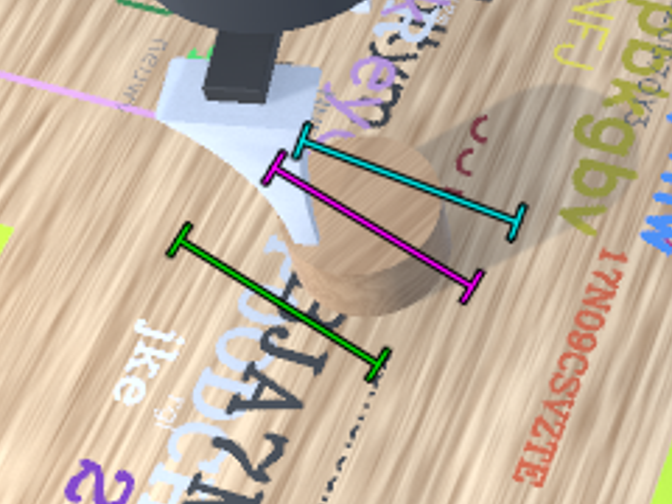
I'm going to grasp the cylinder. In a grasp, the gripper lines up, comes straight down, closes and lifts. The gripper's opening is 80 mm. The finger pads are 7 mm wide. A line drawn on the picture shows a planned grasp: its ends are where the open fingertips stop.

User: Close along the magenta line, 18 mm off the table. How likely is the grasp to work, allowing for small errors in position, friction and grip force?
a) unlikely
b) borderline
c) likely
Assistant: c
